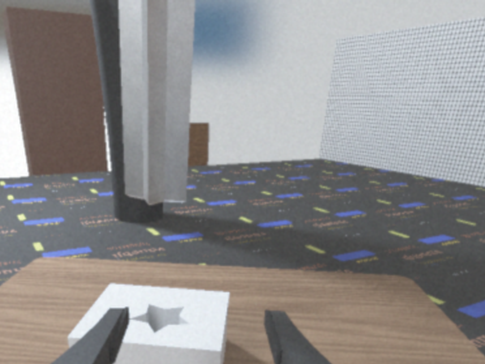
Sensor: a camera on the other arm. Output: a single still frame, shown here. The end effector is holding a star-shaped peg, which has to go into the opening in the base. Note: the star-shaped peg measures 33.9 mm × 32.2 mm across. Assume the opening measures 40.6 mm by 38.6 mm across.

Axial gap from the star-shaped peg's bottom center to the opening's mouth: 78.6 mm
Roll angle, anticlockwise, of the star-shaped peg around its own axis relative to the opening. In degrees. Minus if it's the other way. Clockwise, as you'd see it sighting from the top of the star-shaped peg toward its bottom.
-4
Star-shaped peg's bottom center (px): [158, 197]
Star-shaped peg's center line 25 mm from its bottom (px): [158, 148]
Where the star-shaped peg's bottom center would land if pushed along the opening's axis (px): [160, 322]
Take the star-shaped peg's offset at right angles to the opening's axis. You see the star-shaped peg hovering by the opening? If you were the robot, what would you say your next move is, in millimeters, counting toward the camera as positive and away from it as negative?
-7.9 mm
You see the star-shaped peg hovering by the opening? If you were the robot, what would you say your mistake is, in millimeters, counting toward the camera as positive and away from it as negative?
+7.9 mm
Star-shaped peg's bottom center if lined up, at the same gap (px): [158, 194]
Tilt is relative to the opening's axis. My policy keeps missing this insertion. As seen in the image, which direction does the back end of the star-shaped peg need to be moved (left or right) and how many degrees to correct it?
Left, 2 degrees
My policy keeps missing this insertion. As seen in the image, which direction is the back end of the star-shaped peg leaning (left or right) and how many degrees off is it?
Right, 2 degrees
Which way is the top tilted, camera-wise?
Toward the camera.
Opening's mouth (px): [161, 316]
